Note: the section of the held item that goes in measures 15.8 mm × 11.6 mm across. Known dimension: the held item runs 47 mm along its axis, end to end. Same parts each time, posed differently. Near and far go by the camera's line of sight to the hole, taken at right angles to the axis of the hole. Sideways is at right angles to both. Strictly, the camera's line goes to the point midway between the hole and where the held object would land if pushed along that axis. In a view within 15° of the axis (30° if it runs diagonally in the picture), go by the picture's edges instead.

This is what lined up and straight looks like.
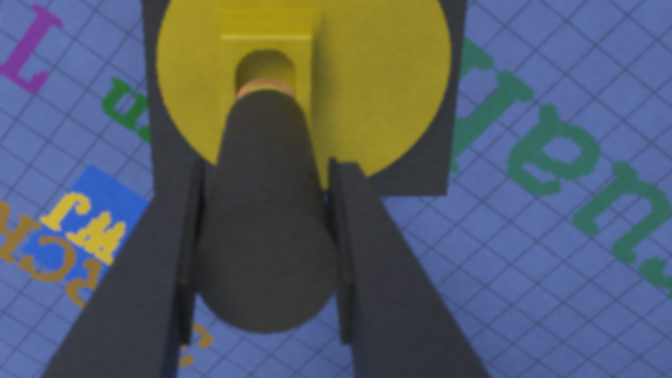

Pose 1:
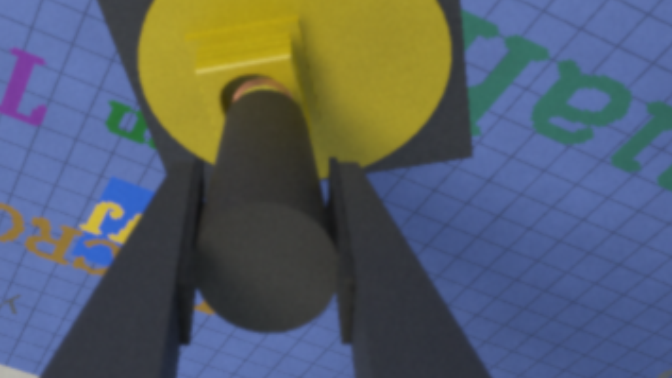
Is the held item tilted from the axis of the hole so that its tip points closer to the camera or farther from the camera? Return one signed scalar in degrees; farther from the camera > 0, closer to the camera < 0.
13
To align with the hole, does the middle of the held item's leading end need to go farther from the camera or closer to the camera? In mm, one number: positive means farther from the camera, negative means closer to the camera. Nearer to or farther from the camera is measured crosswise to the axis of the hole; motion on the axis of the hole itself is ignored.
1
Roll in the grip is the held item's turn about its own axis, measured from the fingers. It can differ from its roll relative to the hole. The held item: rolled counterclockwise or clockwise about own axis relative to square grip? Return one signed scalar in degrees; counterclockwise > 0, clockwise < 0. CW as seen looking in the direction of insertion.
15
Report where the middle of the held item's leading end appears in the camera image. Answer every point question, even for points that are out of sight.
x=266, y=113
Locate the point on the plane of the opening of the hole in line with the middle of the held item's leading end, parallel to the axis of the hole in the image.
x=266, y=107
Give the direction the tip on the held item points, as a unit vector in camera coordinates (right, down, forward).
[-0.02, -0.42, 0.91]

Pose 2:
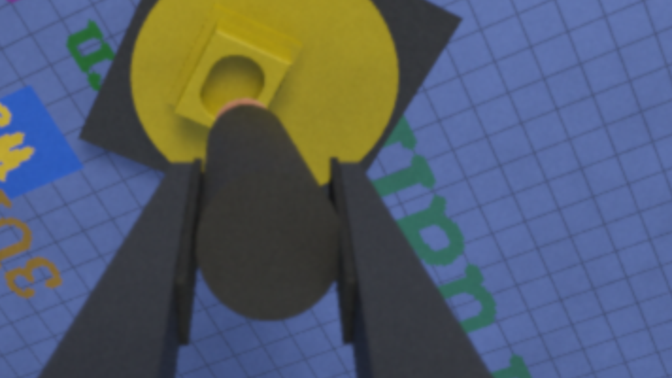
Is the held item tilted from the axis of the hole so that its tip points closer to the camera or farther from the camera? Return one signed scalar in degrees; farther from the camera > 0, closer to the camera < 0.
11
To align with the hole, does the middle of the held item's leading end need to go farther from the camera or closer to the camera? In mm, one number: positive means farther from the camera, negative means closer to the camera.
3
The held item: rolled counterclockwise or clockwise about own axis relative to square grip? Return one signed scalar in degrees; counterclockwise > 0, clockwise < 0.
11
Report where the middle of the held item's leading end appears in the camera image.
x=245, y=136
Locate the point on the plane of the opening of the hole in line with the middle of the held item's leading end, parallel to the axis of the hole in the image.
x=248, y=77
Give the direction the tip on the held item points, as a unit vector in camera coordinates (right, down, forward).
[-0.12, -0.24, 0.96]

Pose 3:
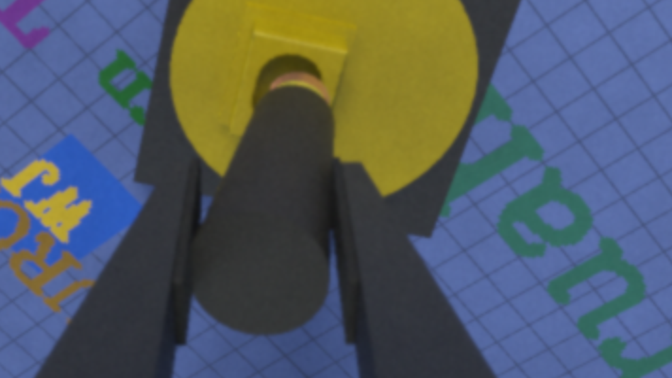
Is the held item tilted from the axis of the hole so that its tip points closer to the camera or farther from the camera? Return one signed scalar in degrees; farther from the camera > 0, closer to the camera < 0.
-3
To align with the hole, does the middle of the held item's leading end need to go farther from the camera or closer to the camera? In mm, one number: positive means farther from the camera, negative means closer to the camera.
-1
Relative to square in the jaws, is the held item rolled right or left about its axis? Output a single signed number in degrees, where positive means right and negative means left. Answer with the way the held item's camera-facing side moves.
9
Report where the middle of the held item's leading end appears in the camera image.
x=297, y=106
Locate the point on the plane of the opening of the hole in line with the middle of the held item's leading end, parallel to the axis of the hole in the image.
x=296, y=99
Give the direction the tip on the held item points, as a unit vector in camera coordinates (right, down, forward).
[0.13, -0.47, 0.88]

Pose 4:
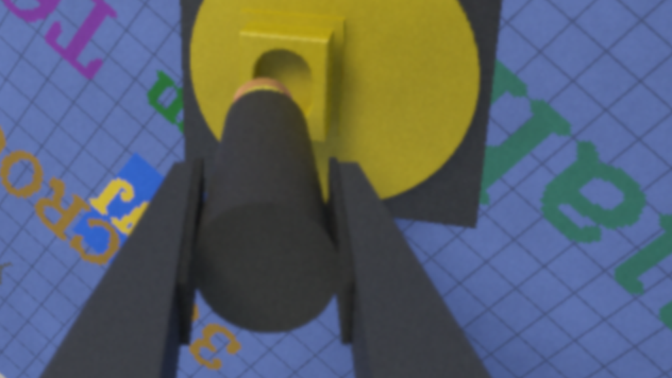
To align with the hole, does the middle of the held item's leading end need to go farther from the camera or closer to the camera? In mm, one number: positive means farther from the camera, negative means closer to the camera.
0
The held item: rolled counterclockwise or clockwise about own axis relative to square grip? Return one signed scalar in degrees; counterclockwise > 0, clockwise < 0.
14
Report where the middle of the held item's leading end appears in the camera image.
x=266, y=113
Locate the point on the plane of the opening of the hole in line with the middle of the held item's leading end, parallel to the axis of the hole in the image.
x=282, y=87
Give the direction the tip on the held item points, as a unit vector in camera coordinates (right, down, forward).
[-0.02, -0.42, 0.91]

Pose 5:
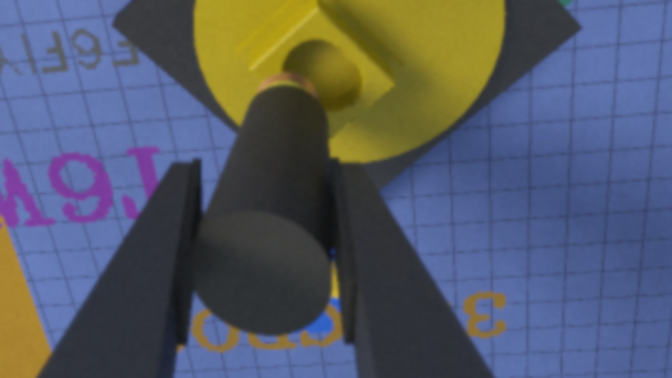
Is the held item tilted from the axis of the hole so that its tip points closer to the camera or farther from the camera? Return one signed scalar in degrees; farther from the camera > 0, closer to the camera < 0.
-3
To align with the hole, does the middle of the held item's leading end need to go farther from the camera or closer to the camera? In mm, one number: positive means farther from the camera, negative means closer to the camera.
-3
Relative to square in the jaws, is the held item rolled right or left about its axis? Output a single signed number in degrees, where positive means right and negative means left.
-15
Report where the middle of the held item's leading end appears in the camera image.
x=290, y=106
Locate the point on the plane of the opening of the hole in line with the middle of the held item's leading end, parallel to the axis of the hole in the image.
x=289, y=95
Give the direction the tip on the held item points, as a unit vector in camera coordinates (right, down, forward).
[0.10, -0.46, 0.88]

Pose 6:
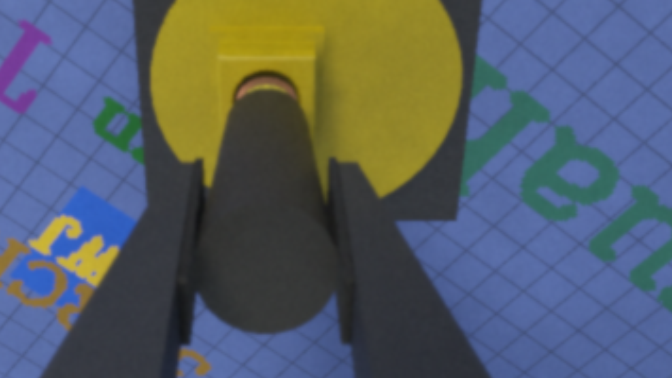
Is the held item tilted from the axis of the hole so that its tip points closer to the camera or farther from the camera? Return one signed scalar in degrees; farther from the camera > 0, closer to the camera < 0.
0
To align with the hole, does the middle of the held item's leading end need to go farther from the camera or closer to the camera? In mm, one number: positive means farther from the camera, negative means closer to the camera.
0
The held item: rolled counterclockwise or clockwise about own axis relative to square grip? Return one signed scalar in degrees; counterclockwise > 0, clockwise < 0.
0
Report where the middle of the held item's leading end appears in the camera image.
x=266, y=112
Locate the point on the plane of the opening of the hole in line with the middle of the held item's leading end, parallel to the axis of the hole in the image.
x=266, y=112
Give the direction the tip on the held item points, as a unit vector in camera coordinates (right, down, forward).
[-0.02, -0.42, 0.91]

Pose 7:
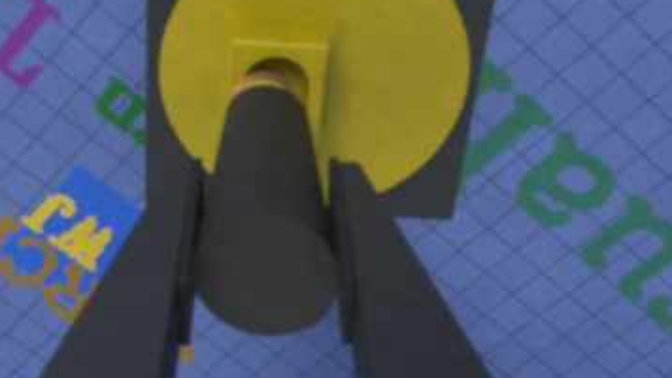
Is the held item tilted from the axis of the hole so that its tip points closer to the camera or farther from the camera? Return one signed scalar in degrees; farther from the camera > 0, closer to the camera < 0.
-3
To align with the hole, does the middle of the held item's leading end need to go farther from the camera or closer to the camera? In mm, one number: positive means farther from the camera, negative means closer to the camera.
-1
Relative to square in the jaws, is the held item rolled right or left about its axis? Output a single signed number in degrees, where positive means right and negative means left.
-21
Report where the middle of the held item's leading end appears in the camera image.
x=267, y=105
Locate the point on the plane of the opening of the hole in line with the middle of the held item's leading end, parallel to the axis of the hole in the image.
x=267, y=102
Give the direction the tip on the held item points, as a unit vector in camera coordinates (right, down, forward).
[-0.01, -0.47, 0.88]
